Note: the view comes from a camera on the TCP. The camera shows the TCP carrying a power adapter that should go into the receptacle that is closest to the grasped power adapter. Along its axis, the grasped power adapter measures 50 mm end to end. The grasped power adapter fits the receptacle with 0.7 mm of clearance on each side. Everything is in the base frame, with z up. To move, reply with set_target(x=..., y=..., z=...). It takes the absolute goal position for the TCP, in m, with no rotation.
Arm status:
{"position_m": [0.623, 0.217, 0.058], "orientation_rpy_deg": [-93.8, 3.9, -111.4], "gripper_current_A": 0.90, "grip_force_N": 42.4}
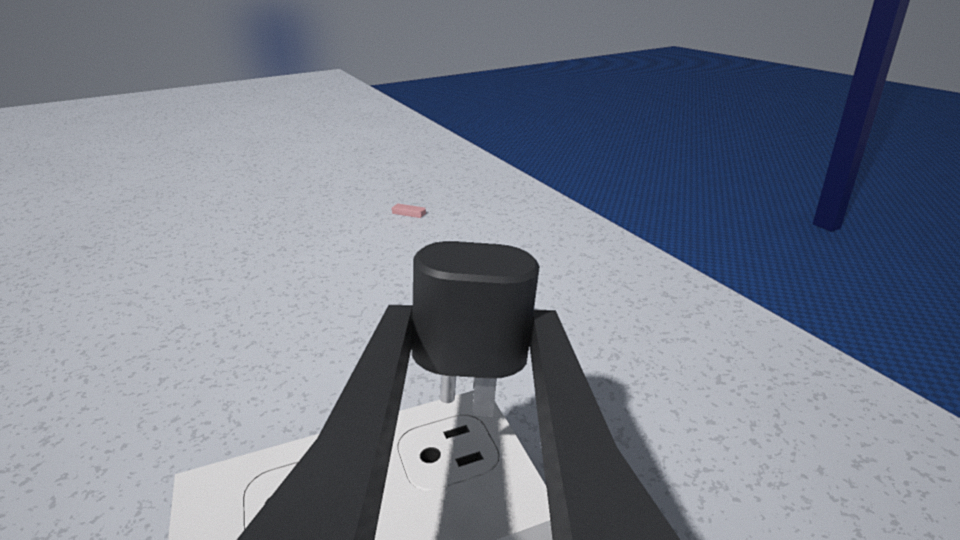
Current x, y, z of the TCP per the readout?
[0.623, 0.217, 0.058]
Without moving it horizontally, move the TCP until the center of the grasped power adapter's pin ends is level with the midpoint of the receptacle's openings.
set_target(x=0.623, y=0.217, z=0.040)
